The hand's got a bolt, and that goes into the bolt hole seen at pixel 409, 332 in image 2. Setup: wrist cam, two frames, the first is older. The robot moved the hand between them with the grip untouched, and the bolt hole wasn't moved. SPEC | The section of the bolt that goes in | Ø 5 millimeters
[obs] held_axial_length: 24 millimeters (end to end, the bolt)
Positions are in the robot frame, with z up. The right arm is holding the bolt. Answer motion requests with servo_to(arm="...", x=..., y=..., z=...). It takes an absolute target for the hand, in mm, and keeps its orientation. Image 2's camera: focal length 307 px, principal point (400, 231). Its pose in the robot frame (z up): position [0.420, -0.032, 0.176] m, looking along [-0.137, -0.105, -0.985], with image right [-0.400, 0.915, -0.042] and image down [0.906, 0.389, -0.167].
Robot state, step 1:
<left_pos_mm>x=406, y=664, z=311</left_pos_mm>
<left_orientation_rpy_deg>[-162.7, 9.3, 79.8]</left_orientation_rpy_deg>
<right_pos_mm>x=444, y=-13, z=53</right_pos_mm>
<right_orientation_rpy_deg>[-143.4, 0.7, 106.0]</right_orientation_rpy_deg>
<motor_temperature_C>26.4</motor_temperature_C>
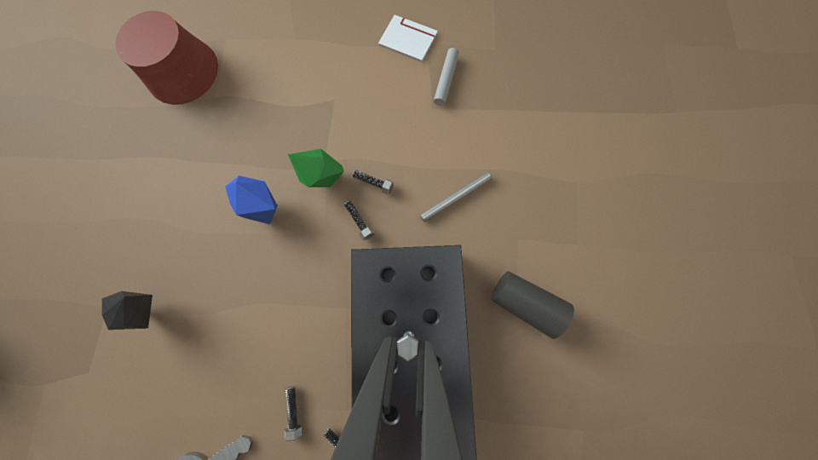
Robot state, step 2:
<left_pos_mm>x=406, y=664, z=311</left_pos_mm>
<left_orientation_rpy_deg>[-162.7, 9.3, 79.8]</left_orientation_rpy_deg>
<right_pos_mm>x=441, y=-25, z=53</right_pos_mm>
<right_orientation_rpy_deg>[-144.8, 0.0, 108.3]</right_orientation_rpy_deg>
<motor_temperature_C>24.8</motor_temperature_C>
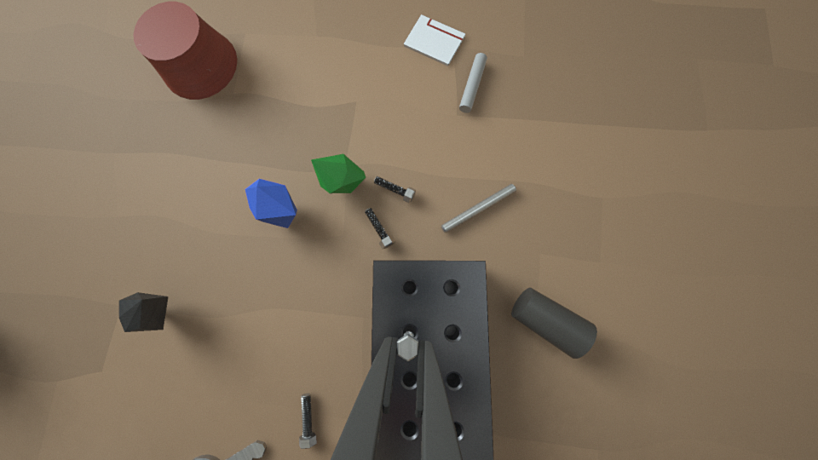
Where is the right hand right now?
x=441, y=-25, z=53
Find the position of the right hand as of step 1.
x=444, y=-13, z=53
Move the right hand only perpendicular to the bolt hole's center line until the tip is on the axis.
servo_to(arm="right", x=440, y=-25, z=53)
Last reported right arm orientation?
[-144.8, 0.0, 108.3]
